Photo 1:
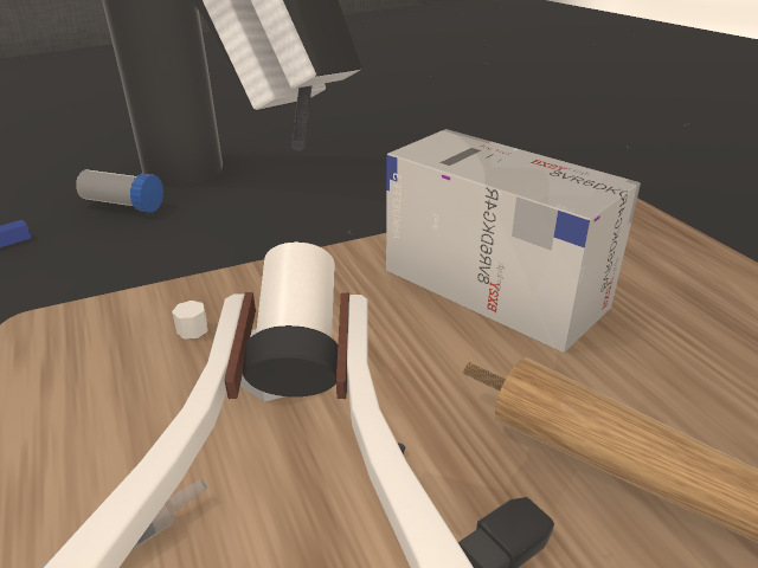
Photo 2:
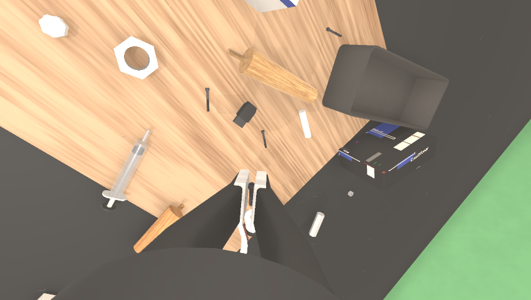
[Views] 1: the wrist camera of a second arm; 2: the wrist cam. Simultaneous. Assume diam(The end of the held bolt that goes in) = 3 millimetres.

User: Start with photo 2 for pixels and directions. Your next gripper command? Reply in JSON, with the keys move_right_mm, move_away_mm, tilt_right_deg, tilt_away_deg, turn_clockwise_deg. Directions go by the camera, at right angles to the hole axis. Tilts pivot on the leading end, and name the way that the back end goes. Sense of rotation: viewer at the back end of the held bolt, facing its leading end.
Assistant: {"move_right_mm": 0.8, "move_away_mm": 2.9, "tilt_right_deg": -2, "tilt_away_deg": 1, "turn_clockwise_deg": 0}
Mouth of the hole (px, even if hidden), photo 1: [299, 263]
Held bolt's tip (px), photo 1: [297, 146]
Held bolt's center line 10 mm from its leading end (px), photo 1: [302, 113]
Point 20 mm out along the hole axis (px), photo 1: [305, 185]
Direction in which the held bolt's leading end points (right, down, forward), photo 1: [-0.03, 0.85, -0.53]
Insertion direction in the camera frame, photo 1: [0.00, 0.83, -0.55]
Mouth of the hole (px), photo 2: [252, 216]
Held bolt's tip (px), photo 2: [251, 204]
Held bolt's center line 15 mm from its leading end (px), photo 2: [251, 194]
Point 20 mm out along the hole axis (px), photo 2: [252, 205]
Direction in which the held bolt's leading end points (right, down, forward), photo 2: [-0.06, 0.62, 0.78]
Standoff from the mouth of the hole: 29 mm
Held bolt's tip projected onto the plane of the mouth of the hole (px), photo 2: [251, 220]
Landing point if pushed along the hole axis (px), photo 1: [288, 256]
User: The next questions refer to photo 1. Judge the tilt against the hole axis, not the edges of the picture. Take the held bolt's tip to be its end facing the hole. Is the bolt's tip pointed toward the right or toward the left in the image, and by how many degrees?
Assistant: Toward the left, 1.7°
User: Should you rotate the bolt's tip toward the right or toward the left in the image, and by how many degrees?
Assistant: Toward the right, 1.7°
